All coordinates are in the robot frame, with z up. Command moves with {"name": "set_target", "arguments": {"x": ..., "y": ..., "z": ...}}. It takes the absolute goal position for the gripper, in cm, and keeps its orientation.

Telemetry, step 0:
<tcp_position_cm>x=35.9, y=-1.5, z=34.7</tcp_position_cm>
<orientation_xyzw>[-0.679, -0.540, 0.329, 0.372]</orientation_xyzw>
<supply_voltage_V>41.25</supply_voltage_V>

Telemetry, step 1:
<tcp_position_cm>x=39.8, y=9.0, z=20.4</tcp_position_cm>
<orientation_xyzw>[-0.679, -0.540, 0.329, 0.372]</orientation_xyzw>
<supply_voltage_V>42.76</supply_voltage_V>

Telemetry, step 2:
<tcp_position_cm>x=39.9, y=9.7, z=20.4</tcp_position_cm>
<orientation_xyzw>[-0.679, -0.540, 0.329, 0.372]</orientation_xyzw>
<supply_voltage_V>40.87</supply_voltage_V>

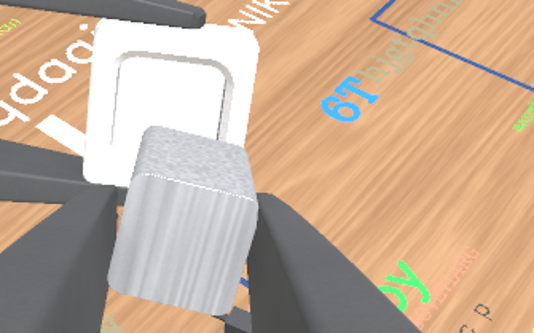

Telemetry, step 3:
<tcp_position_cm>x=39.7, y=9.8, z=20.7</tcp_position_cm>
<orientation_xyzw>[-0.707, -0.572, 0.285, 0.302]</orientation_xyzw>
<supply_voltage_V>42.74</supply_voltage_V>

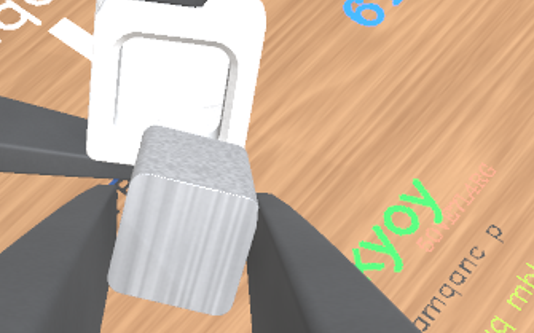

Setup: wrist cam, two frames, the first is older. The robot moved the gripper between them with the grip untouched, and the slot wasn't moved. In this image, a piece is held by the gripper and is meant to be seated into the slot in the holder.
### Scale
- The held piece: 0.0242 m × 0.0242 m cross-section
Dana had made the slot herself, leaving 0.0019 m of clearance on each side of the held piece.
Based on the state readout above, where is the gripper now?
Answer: x=39.7, y=9.8, z=20.7

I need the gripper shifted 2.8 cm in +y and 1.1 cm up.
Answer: {"name": "set_target", "arguments": {"x": 39.7, "y": 12.6, "z": 21.8}}
